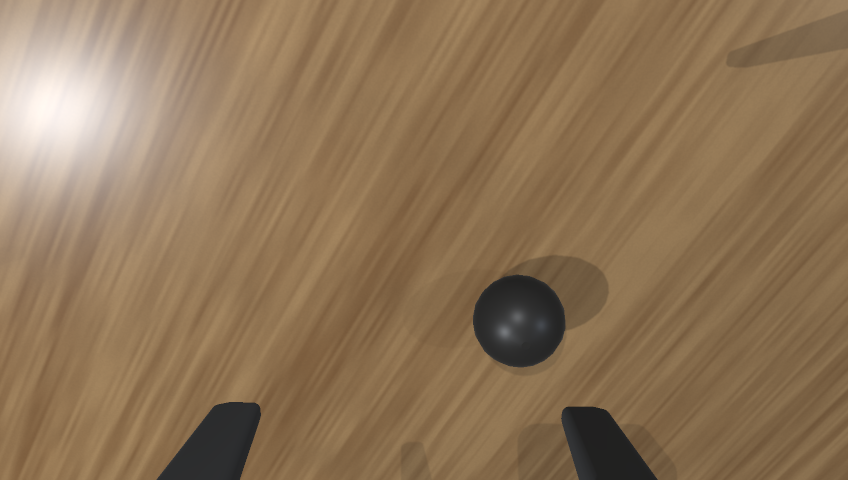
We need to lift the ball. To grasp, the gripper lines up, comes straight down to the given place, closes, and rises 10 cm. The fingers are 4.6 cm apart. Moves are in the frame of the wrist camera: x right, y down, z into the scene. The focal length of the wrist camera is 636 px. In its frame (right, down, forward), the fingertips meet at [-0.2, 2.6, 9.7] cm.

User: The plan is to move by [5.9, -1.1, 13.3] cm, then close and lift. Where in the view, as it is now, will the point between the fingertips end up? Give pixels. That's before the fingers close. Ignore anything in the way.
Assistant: [581, 283]

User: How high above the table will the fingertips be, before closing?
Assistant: 1.7 cm

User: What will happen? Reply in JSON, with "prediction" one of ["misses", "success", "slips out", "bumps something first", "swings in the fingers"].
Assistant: {"prediction": "bumps something first"}
